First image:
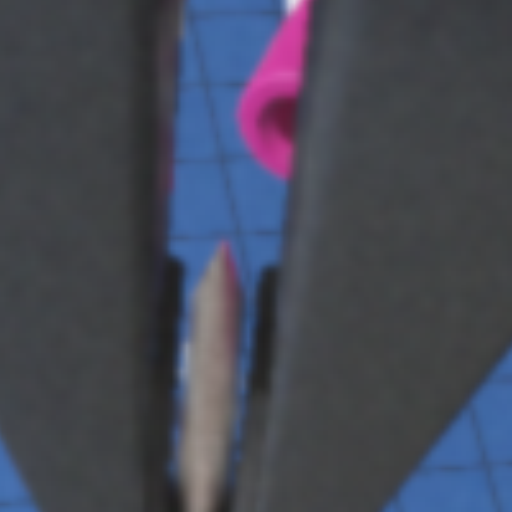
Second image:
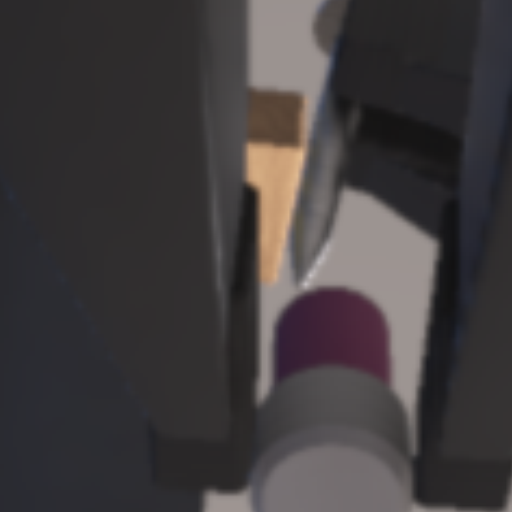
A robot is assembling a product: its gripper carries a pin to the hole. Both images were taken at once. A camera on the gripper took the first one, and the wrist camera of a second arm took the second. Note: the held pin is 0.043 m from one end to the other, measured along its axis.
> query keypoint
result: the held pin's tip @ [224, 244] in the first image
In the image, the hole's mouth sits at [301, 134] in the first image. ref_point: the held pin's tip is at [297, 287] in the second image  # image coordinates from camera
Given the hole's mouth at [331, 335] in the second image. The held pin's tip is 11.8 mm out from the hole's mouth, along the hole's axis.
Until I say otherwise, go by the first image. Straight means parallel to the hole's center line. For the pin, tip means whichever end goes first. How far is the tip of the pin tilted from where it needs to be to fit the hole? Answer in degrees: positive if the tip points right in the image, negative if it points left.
-15.4°

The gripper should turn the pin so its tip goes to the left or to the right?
So the tip goes to the right.

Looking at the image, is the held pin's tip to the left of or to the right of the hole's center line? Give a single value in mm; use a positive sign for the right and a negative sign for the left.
-1.4

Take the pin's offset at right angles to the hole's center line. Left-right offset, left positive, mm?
1.4 mm

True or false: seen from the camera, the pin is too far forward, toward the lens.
False

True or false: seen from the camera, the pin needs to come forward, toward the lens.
True

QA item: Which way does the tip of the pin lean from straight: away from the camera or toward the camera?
The tip leans 10.3° away from the camera.

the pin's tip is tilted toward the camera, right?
no
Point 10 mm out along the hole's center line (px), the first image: [260, 211]
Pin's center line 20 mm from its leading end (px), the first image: [209, 413]
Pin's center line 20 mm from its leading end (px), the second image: [327, 158]
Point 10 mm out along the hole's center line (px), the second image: [331, 284]
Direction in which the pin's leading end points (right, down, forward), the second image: [-0.16, 0.86, -0.49]
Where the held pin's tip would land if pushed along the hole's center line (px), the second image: [296, 348]
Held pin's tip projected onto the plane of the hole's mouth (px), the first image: [273, 154]
